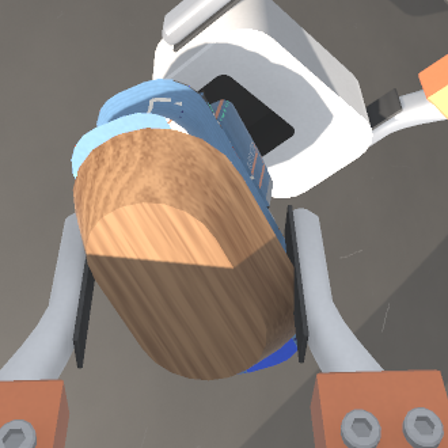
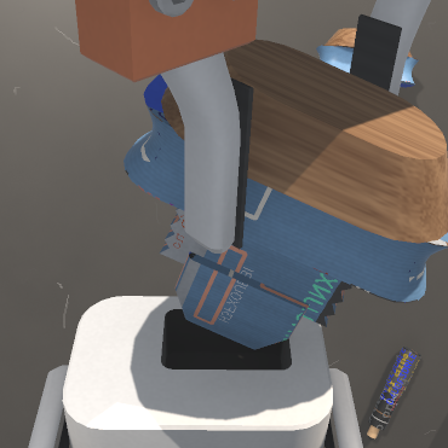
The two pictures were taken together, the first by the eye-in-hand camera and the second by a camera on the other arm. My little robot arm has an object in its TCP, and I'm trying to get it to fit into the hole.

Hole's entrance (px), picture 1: x=236, y=121
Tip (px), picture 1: x=228, y=136
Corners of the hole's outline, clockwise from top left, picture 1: x=171, y=111, x=223, y=71, x=298, y=131, x=247, y=167
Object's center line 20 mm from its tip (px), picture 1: x=210, y=190
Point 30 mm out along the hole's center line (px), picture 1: x=242, y=236
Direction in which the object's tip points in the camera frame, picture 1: [0.12, -0.39, 0.91]
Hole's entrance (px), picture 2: x=226, y=338
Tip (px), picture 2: x=226, y=319
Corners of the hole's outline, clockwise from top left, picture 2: x=165, y=309, x=285, y=310, x=293, y=370, x=160, y=369
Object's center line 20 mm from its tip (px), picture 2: x=266, y=239
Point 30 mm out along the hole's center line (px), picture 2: x=234, y=203
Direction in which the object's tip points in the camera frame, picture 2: [-0.35, 0.74, 0.58]
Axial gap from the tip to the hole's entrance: 2.4 mm
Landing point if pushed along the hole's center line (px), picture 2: x=225, y=328
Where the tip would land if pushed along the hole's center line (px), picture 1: x=227, y=128

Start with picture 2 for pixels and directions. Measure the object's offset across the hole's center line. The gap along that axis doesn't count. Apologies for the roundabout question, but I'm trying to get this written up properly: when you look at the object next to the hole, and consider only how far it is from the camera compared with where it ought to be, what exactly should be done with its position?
Move it closer to the camera

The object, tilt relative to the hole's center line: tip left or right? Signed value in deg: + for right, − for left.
-17

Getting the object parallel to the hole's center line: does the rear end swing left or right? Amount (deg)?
17 degrees left

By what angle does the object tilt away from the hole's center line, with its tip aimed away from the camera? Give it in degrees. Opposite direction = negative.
1

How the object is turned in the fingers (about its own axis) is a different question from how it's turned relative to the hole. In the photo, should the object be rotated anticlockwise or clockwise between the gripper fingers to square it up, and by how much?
It should be rotated 29° clockwise between the fingers.

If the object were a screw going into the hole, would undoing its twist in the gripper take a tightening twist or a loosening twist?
It would take a tightening twist of 29 degrees.

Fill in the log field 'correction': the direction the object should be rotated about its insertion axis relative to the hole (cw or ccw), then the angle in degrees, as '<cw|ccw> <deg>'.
ccw 15

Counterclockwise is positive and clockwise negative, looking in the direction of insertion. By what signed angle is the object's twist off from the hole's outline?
-15°

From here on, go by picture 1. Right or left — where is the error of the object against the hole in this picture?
Left

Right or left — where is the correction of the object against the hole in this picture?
Right
